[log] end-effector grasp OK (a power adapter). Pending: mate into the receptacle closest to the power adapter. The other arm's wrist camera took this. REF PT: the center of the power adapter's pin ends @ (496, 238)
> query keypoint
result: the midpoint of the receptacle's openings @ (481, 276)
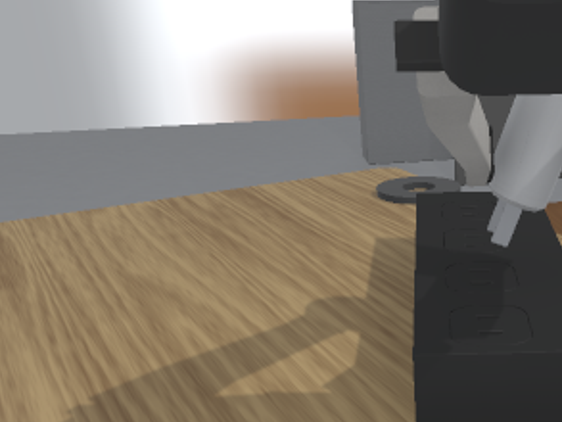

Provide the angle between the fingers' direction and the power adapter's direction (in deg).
59.9°
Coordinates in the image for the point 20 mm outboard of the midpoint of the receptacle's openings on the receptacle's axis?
(481, 222)
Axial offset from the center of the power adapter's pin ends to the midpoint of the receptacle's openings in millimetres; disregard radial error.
11.6 mm
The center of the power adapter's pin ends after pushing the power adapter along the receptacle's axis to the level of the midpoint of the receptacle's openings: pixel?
(496, 268)
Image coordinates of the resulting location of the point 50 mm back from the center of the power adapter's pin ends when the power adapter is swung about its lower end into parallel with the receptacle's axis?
(497, 93)
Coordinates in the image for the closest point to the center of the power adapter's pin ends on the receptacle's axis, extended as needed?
(481, 246)
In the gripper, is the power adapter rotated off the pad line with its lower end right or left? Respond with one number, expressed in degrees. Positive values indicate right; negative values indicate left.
-20.9
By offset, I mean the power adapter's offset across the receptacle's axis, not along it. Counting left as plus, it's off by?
-5.7 mm
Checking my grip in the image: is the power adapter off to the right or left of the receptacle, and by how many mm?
Right, 5.7 mm
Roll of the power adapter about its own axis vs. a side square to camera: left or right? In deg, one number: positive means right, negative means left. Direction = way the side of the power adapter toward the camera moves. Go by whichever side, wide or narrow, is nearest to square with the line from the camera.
13.5
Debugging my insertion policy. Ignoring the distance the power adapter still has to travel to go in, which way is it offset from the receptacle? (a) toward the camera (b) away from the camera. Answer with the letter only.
b
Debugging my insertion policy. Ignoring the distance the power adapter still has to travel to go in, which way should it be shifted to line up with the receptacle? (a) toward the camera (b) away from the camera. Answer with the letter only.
a
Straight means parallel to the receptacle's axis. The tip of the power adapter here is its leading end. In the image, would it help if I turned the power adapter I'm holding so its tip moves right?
Yes
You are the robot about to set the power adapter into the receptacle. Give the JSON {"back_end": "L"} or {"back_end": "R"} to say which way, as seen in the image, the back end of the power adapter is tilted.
{"back_end": "R"}
